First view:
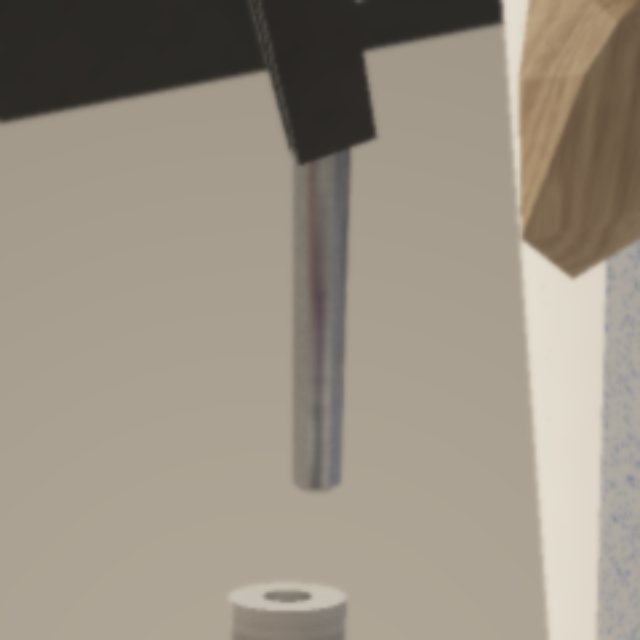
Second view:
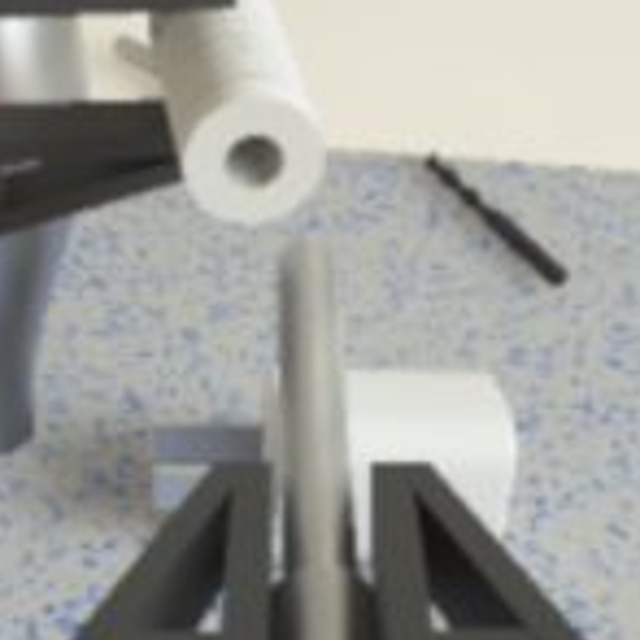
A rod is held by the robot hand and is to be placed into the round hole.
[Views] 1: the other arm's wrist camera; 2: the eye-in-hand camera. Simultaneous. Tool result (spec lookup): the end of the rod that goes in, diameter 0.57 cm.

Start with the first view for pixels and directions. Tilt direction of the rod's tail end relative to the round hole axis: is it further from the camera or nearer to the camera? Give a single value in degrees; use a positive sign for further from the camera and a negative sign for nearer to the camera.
-9
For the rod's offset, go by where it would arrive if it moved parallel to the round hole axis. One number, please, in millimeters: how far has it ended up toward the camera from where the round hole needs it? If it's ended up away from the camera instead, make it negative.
-3 mm
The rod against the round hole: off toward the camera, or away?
away
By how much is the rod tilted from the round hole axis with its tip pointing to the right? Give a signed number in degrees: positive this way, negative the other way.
0
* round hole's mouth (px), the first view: x=287, y=596
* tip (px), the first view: x=316, y=486
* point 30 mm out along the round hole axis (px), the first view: x=289, y=309
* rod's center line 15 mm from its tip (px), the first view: x=318, y=344
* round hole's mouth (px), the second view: x=254, y=162
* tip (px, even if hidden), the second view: x=306, y=259
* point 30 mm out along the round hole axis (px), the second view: x=314, y=352
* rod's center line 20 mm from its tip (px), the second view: x=312, y=395
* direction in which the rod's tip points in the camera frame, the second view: [-0.01, -0.68, 0.73]
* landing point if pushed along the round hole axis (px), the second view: x=283, y=190
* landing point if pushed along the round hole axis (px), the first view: x=315, y=590
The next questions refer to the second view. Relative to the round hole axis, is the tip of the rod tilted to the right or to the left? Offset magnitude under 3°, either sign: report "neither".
right
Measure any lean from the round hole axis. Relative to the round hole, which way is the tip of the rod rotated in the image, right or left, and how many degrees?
Right, 9 degrees
